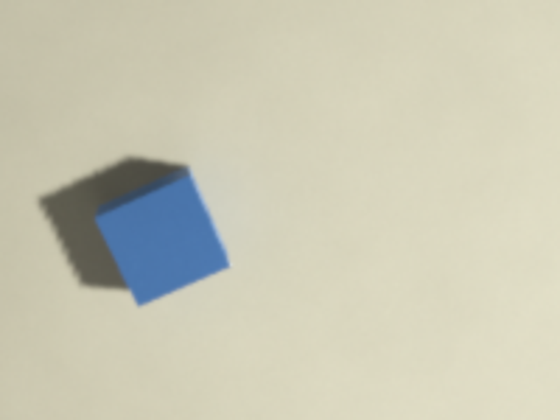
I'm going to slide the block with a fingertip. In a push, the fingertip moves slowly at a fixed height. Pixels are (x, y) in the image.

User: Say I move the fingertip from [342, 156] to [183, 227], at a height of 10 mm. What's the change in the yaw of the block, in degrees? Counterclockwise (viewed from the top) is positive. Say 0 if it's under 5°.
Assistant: 0
